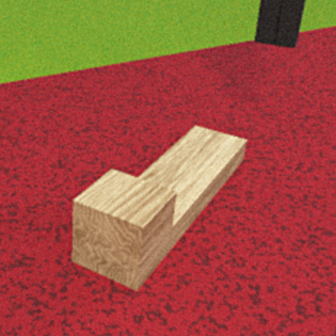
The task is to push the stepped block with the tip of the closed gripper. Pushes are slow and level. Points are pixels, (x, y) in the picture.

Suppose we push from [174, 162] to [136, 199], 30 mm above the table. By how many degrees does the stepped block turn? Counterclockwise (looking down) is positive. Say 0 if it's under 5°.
0
